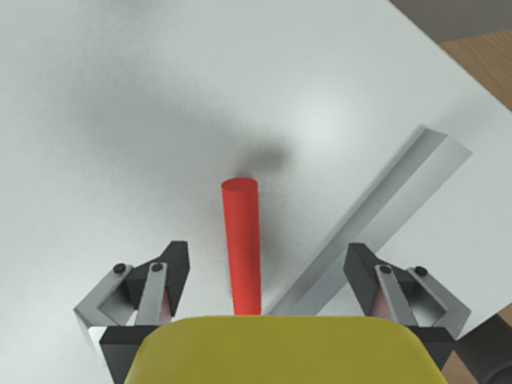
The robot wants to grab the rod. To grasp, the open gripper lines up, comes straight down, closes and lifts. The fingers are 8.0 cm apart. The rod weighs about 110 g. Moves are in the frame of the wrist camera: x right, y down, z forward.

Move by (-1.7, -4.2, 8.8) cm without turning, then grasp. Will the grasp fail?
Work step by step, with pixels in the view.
Open fingertips: (197, 180) and (289, 182)
Their height above the table: 1.3 cm
Way in: clear.
The fingers overlap it by 1.8 cm from their tips.
Width at the pads: 3.1 cm
Once gripped, the pads press on it head-on.
Weight: about 110 g
Center of mass: (244, 255), 7.5 cm horizontally from the middle of where it's gripped
The pads can hold that.
Answer: No.

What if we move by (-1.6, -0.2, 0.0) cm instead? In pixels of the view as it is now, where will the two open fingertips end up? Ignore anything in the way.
(156, 251) and (313, 252)

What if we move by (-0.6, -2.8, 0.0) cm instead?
(176, 199) and (333, 201)

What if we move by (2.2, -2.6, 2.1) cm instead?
(235, 202) and (369, 204)

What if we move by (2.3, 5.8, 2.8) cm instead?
(238, 335) and (365, 336)
